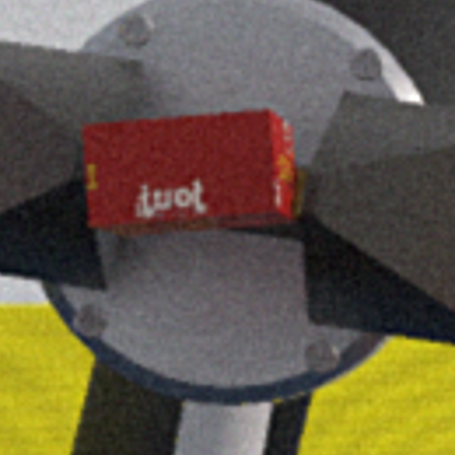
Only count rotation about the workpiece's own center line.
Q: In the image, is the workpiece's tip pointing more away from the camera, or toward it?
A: Toward

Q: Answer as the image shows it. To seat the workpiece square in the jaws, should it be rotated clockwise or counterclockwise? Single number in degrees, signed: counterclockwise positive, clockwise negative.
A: -13

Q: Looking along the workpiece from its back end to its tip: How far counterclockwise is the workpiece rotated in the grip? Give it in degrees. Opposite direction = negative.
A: -13

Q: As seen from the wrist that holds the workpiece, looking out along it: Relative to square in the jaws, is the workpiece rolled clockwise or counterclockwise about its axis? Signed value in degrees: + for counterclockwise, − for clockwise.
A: -13
